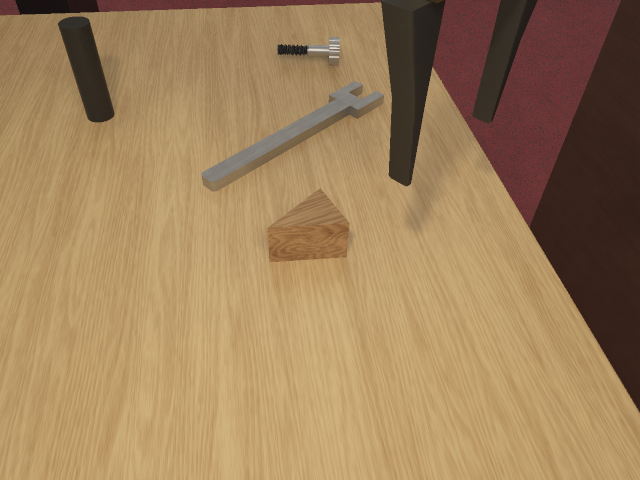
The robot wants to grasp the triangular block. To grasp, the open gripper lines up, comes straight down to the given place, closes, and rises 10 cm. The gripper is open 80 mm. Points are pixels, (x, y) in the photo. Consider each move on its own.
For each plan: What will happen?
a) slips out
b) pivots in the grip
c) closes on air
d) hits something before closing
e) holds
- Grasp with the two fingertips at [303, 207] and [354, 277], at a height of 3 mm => e
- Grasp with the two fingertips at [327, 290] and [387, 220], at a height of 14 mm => c
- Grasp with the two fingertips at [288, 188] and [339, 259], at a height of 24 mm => e
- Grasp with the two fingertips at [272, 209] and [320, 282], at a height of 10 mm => e
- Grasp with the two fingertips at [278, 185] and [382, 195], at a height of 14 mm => c
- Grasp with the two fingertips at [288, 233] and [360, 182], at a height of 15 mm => d
